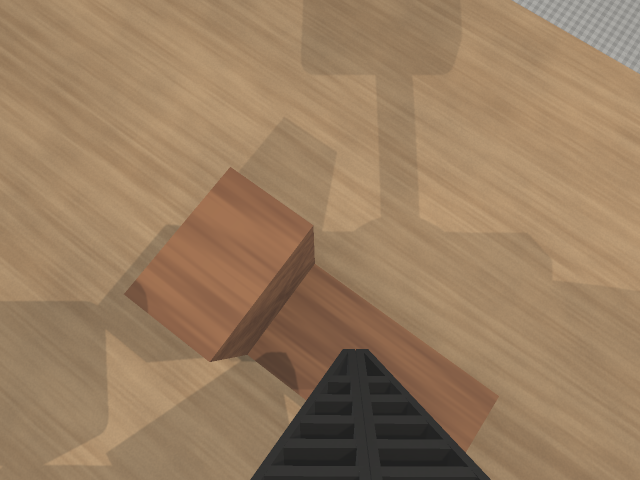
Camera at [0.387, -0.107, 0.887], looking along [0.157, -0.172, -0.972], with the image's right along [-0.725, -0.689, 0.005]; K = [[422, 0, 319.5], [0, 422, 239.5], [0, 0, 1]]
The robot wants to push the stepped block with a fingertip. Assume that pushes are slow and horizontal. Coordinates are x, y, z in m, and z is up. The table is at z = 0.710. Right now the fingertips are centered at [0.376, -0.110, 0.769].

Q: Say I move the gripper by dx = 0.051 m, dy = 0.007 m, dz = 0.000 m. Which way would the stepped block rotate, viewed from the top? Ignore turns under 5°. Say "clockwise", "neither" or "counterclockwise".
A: neither

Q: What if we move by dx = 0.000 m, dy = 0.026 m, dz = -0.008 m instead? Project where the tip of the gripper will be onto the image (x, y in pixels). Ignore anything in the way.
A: [290, 428]

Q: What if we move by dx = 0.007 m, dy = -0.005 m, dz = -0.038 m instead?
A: [341, 332]

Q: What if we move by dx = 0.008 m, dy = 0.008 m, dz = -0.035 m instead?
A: [313, 357]

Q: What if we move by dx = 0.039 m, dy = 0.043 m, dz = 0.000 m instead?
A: [139, 375]

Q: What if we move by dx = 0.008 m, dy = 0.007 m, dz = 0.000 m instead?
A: [316, 357]

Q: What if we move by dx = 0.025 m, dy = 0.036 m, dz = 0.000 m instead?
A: [196, 394]

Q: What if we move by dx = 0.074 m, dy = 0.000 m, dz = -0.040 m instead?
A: [206, 219]
